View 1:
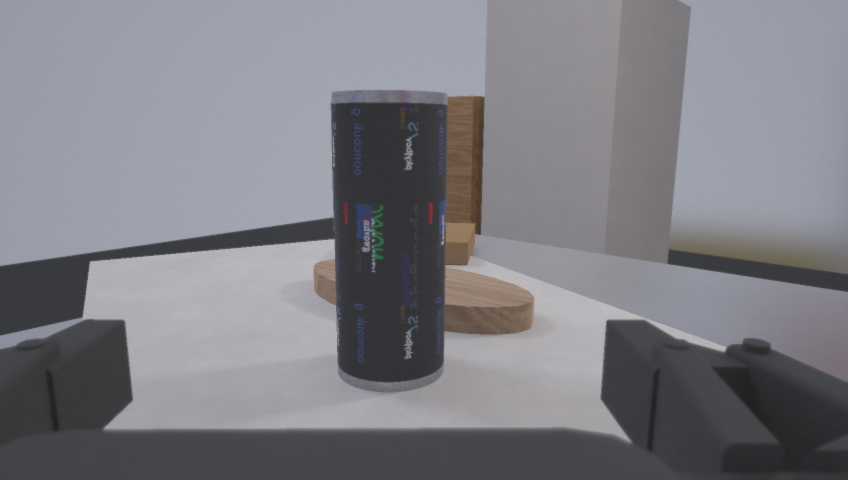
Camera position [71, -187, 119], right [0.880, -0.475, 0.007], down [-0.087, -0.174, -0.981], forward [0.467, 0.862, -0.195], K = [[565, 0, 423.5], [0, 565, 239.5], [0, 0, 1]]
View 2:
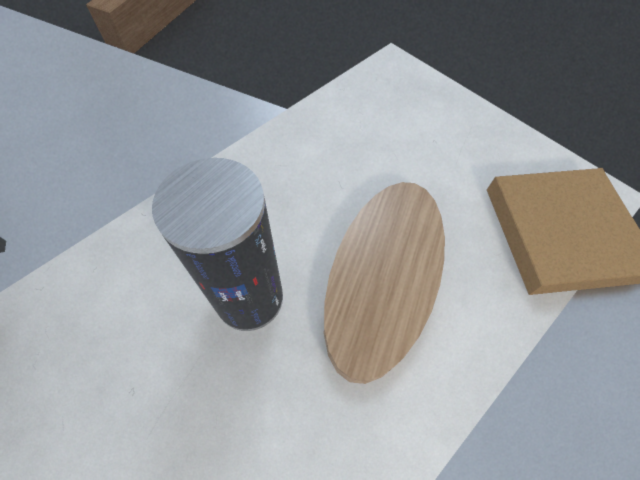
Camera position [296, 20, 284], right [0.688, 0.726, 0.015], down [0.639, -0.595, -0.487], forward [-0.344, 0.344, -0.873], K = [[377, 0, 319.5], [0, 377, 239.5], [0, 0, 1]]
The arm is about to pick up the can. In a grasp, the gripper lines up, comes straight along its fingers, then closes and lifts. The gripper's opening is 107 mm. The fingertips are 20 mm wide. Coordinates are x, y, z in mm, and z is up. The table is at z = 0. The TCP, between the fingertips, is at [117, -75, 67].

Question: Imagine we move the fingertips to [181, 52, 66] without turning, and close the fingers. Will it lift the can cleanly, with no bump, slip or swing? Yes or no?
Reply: Yes

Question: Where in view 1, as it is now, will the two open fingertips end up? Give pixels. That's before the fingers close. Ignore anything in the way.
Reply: [274, 240] and [500, 241]

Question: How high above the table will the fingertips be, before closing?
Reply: 66 mm

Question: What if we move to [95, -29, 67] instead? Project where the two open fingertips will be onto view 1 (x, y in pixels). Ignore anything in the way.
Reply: [33, 316] and [420, 316]

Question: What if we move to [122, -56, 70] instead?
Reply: [147, 321] and [563, 321]

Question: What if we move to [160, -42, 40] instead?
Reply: [285, 379] and [617, 378]

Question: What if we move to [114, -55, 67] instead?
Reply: [113, 334] and [535, 334]

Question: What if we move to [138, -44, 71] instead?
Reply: [207, 295] and [575, 296]

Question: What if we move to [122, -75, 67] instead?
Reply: [153, 357] and [618, 356]
